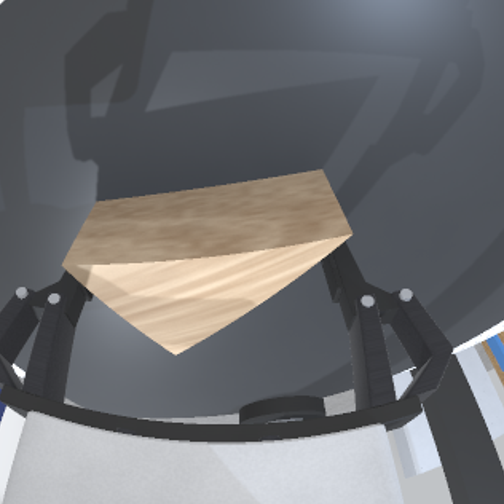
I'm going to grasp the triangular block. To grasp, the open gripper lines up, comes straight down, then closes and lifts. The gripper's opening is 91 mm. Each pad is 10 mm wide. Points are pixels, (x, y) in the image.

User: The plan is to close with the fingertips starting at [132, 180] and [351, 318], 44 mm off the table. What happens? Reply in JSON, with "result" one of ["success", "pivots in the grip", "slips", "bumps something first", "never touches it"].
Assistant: {"result": "never touches it"}
